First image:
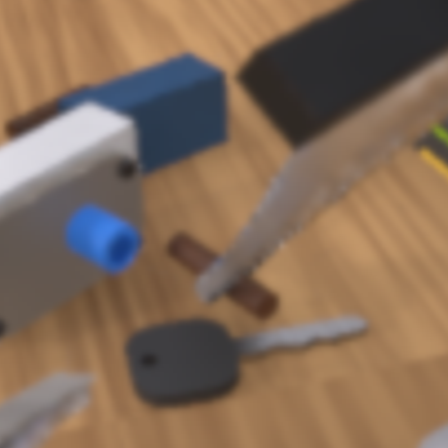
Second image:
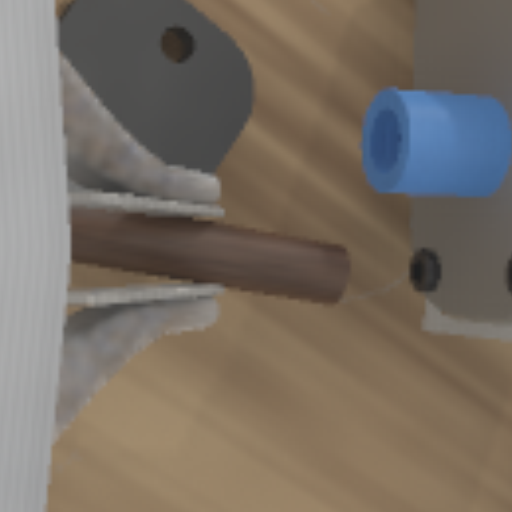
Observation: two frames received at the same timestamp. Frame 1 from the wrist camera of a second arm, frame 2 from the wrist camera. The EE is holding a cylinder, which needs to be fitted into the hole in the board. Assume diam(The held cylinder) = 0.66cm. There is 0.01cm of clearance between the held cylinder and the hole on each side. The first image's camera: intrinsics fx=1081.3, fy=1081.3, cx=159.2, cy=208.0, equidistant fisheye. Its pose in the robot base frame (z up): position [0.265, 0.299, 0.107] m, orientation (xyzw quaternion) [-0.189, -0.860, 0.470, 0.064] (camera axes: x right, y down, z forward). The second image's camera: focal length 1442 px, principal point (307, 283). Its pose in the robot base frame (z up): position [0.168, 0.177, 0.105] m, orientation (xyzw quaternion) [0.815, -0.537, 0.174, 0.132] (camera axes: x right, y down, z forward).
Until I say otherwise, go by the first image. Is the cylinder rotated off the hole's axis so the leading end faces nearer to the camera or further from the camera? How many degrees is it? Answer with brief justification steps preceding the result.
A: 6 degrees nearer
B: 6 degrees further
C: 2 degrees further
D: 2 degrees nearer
If it were straight, the cylinder would be seen about 54° from end-on
It's seen about 48° from end-on
Its rear end leans 54 - 48 = 6° nearer to the camera, so its leading end points further from the camera
Answer: B
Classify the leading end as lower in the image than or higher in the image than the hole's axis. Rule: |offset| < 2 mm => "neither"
higher
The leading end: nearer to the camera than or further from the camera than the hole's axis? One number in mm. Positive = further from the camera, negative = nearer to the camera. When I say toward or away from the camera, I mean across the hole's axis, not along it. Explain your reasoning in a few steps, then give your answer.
The first image: leading end at (178, 244), hole at (121, 249)
The second image: leading end at (335, 275), hole at (385, 141)
Let g be the gap along the axis, d the offset away from the first image's camera, and s the offset downward in the first image
s ≈ -6.8 mm
In the first image it looks 10.8 mm out along the axis: 0.78 g + 0.63 d + 0.01 s = 10.8
In the second image it looks 14.8 mm across the axis (down is positive): 0.75 d - 0.67 s = 14.8
Solving: g = 2.9 mm, d = 13.7 mm
Answer: 13.7
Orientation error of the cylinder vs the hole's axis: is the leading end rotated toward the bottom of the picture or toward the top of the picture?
up
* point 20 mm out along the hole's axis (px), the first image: (187, 285)
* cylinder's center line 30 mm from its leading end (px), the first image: (265, 304)
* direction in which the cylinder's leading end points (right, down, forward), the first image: [-0.60, -0.40, 0.70]
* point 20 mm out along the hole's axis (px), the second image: (208, 131)
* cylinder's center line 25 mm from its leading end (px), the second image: (117, 236)
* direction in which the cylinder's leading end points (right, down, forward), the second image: [0.89, 0.15, 0.44]
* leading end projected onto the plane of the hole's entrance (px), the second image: (359, 275)
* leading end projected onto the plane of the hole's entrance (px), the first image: (168, 239)
